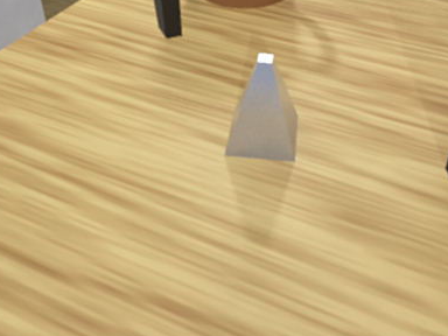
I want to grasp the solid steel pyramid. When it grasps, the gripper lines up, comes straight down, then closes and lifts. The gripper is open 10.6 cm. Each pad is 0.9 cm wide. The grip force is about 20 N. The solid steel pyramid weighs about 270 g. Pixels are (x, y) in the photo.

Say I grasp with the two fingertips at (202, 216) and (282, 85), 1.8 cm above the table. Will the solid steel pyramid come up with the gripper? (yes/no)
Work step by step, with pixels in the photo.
Way in: clear.
The fingers overlap it by 3.6 cm from their tips.
Width at the pads: 2.8 cm
Once gripped, the pads press on it about 15° from head-on.
Weight: about 270 g
Center of mass: (263, 113), 0.2 cm horizontally from the middle of where it's gripped
The pads can hold that.
Answer: yes
